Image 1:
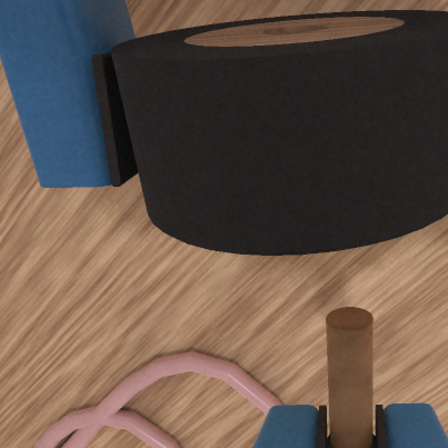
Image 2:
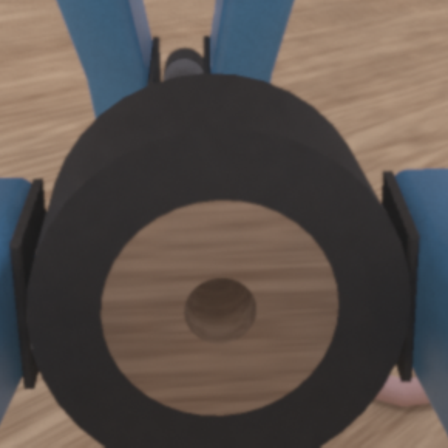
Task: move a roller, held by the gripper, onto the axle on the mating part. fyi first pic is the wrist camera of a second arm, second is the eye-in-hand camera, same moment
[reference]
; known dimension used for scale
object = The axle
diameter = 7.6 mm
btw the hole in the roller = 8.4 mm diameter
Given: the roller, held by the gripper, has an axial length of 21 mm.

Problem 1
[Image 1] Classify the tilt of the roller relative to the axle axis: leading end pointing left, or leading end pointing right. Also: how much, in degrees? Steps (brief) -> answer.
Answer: Leading end at [310, 189]
20 mm back along its center line: [295, 39]
If it were straight, that would be at [304, 39]
The difference has a component of 8.4 px left
At about 7.91 px/mm, that's 8.4 / 7.91 = 1.1 mm
Its tail end leans asin(1.1 / 20) = 3° that way, so its leading end points right
Final answer: right, 3°
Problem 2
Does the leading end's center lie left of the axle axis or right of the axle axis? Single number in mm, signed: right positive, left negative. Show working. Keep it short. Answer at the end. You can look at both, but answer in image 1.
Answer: Leading end at [310, 189], axle at [349, 318]
Gap along the axis ≈ 22.8 mm
Pushed straight on, it lands at [316, 327]
Its miss has a component of 33.0 px left
Scale that way ≈ 6.3 px/mm
Offset = 33.0 / 6.3 = 5.2 mm
Final answer: -5.2
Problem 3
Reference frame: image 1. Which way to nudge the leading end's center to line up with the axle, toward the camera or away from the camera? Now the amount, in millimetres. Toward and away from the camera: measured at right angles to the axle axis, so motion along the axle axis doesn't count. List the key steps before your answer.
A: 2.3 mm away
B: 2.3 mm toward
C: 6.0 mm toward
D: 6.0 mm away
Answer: Image 1: leading end at [310, 189], axle at [349, 318]
Image 2: leading end at [209, 224], axle at [177, 174]
Let g be the gap along the axis, d the offset away from image 1's camera, and s the offset to the right in image 1
s ≈ -5.2 mm
In image 1 it looks 18.2 mm out along the axis: 0.86 g + 0.52 d + 0.02 s = 18.2
In image 2 it looks 6.6 mm out along the axis: 0.41 g + 0.91 d + 0.11 s = 6.6
Solving: g = 22.7 mm, d = -2.3 mm
Final answer: A
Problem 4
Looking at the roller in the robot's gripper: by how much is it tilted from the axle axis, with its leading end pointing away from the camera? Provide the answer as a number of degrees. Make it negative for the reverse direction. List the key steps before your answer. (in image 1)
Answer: If it were straight, the roller would be seen about 71° from end-on
It's seen about 71° from end-on
Its tail end leans 71 - 71 = 0°
Final answer: 0
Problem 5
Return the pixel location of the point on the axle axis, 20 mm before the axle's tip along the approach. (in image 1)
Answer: [347, 201]
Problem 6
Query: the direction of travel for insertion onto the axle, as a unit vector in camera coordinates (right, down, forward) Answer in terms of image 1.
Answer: [0.02, 0.89, 0.45]
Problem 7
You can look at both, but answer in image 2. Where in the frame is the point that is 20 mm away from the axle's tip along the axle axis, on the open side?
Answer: [173, 232]
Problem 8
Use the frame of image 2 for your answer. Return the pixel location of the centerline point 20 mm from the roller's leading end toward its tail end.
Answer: [219, 305]
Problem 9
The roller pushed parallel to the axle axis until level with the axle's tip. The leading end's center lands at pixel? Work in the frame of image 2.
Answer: [208, 159]
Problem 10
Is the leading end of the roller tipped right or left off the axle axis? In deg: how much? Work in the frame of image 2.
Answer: left, 3°
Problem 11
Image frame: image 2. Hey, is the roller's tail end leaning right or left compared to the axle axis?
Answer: right
